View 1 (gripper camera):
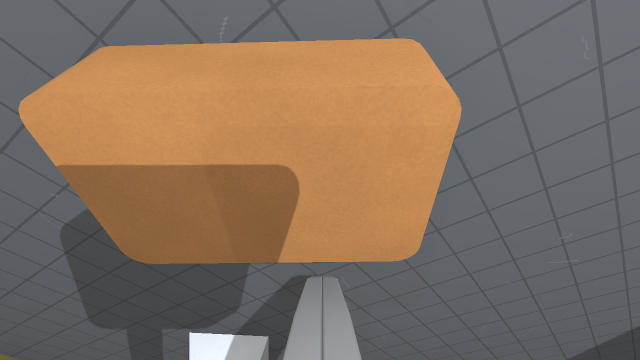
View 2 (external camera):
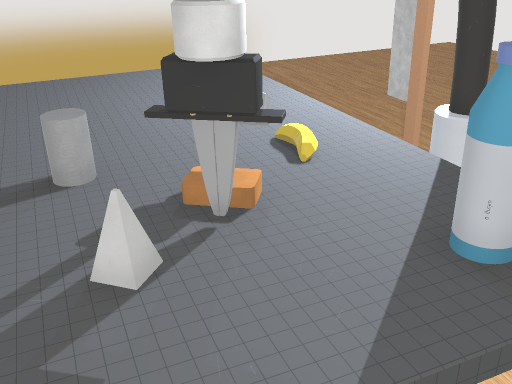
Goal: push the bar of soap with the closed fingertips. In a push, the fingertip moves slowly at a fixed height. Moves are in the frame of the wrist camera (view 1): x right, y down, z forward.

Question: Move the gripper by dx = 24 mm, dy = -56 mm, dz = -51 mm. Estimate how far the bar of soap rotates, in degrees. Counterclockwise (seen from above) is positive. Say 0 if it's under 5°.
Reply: 44
